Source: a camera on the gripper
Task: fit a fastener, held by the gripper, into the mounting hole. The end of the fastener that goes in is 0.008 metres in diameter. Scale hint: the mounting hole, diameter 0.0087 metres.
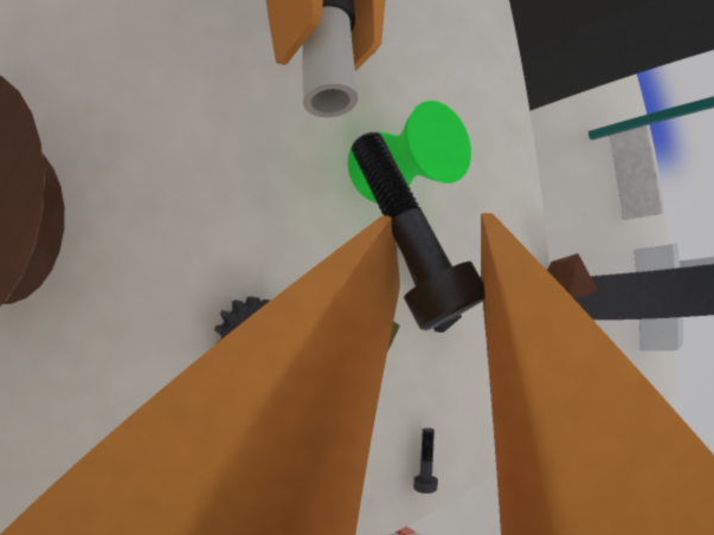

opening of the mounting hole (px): [330, 101]
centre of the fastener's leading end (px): [366, 142]
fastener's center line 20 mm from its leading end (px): [403, 215]
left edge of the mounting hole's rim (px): [311, 104]
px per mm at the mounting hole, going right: 4.5
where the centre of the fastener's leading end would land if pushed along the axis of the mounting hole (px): [363, 117]
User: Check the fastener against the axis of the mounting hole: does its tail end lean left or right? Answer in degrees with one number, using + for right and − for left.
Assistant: 15.0
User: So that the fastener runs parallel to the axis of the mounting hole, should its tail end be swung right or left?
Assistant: left
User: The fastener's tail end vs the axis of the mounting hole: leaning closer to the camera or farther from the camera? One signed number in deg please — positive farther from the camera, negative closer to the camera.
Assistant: -4.2
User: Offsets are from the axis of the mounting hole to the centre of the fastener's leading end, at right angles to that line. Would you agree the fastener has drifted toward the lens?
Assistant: No
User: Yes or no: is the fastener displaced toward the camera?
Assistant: No
